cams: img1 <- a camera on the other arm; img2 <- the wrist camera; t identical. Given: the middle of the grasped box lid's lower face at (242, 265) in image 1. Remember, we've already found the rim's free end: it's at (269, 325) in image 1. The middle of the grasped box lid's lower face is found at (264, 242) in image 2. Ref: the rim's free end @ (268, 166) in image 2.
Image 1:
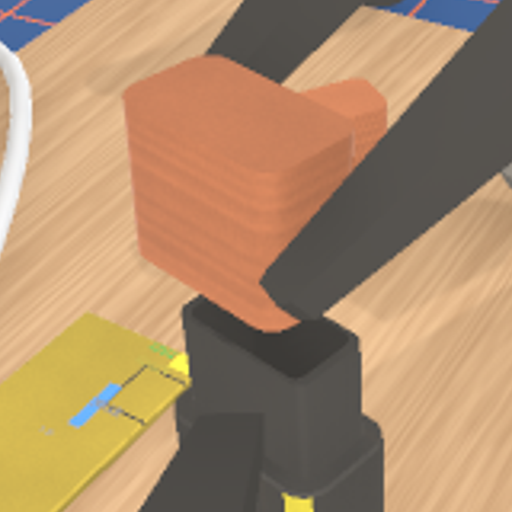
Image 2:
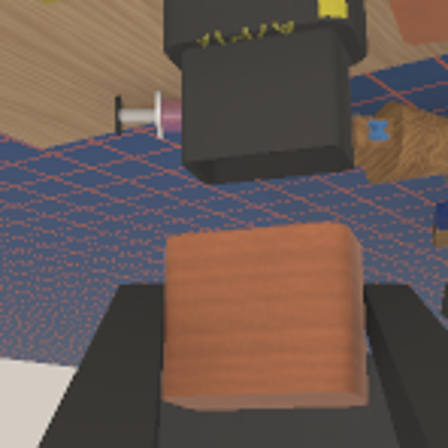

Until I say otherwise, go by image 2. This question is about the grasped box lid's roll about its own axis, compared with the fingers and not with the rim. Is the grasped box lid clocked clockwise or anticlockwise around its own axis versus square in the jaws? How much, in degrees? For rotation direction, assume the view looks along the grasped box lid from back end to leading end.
anticlockwise, 19°
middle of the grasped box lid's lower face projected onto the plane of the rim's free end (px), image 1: (248, 329)
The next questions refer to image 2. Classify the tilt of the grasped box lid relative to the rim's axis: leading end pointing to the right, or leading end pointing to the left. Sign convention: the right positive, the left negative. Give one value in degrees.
1
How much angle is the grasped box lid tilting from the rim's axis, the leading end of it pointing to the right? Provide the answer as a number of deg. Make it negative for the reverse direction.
1
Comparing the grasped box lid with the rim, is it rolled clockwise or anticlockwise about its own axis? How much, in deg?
0°
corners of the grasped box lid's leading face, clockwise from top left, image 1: (126, 249), (217, 200), (362, 282), (272, 340)
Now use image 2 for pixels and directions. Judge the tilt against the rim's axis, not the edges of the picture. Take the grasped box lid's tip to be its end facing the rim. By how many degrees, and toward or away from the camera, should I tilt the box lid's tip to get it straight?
3 degrees, toward the camera.
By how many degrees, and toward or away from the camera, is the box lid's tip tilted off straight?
3 degrees, away from the camera.
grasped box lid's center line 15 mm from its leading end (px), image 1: (239, 177)
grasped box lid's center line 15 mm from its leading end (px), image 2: (265, 334)
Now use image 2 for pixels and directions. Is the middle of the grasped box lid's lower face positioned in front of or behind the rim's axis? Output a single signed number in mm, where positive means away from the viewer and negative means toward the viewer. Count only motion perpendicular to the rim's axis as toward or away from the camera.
3
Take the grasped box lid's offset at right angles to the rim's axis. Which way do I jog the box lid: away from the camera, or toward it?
toward
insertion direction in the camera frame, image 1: [0.01, 0.77, 0.64]
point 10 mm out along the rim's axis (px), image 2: (270, 225)
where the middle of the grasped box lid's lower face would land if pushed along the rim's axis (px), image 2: (262, 171)
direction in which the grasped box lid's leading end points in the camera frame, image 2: [0.01, -0.95, 0.32]
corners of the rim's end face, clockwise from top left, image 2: (178, 162), (339, 144), (356, 170), (206, 185)
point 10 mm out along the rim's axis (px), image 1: (265, 273)
